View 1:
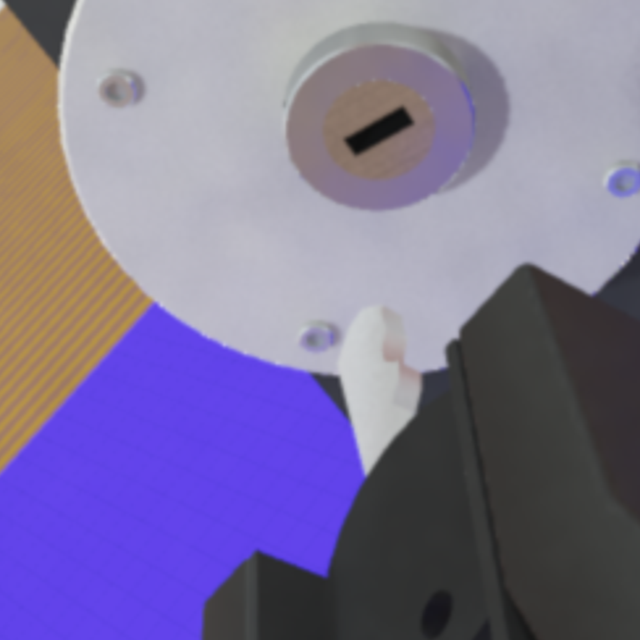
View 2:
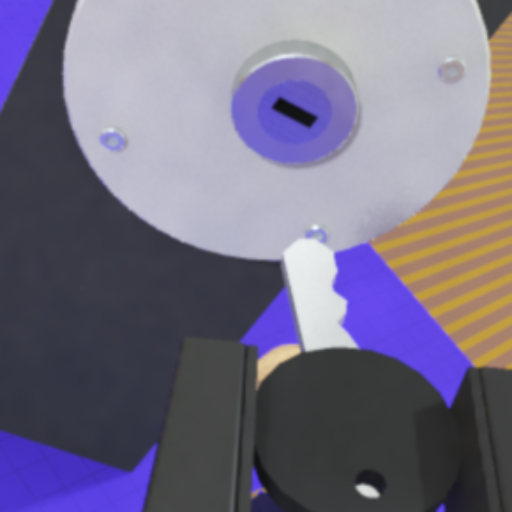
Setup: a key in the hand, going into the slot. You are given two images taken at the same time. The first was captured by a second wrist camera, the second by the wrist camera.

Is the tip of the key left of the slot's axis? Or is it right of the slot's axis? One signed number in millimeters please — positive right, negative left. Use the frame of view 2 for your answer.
0

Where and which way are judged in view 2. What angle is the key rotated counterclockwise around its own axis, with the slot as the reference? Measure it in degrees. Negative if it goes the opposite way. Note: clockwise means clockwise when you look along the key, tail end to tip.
24

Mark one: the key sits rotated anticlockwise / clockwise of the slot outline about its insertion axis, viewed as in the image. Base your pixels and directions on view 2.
anticlockwise

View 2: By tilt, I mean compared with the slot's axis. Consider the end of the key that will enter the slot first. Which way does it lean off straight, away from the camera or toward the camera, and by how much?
Toward the camera, 5°

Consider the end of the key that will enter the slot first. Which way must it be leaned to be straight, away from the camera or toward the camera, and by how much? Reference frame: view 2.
Away from the camera, 5°

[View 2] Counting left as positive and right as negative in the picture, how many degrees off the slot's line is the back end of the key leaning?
-7°

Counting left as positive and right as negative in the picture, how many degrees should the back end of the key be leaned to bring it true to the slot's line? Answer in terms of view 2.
7°

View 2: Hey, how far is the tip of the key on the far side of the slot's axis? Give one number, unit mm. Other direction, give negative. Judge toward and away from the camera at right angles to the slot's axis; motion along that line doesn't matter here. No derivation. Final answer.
-3

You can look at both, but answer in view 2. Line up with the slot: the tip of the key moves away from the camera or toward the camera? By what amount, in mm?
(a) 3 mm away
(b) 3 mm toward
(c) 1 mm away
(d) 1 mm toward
a
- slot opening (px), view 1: (378, 131)
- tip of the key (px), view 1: (366, 322)
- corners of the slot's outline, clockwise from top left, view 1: (342, 138), (403, 104), (415, 123), (355, 156)
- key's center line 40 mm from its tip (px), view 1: (443, 582)
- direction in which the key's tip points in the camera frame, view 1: [-0.10, -0.54, 0.84]
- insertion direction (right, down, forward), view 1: [0.02, -0.61, 0.79]
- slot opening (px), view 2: (294, 112)
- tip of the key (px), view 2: (305, 245)
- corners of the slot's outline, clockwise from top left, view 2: (279, 96), (318, 116), (309, 128), (270, 108)
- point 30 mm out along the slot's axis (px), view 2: (300, 206)
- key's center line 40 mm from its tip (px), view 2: (359, 460)
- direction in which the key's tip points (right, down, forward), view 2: [-0.16, -0.72, 0.68]
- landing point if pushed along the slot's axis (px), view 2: (295, 98)
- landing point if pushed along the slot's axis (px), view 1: (357, 120)

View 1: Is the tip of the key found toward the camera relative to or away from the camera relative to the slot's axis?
toward

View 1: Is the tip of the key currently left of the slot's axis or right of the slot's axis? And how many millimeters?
left, 3 mm

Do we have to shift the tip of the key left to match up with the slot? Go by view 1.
no
